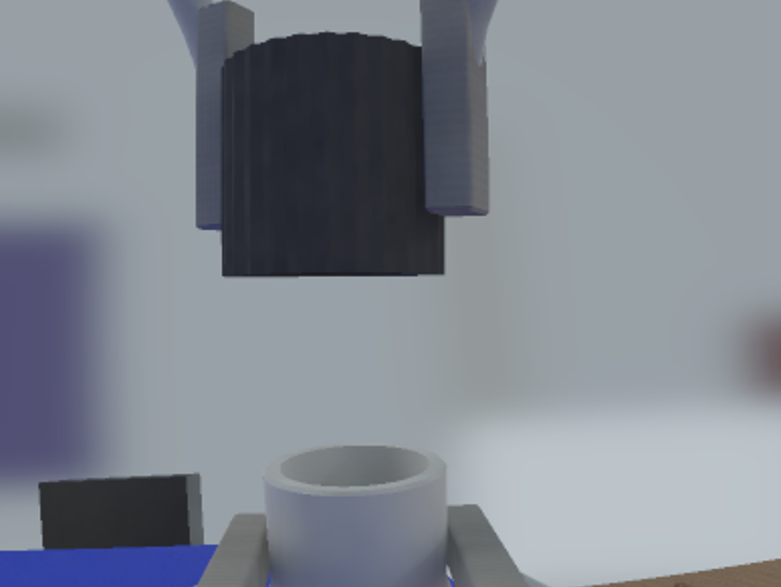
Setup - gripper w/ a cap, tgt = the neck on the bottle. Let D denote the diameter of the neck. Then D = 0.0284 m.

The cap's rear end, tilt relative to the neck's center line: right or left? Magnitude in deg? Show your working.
Leading end at (333, 274)
30 mm back along its center line: (331, 81)
If it were straight, that would be at (324, 80)
The difference has a component of 7.7 px right
At about 6.7 px/mm, that's 7.7 / 6.7 = 1.1 mm
Its rear end leans asin(1.1 / 30) = 2° that way, so its leading end points left
Final answer: 2° right
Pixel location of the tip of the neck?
(354, 463)
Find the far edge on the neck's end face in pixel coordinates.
(352, 442)
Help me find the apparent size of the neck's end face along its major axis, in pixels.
177
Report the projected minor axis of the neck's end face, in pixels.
48
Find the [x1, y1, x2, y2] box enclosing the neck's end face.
[266, 442, 443, 491]
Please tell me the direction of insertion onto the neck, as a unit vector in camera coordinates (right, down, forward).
[0.05, 0.97, 0.25]
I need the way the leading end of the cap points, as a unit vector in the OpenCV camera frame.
[0.01, 0.97, 0.23]
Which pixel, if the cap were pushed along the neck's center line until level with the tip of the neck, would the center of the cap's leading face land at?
(342, 462)
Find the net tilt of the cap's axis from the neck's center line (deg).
2
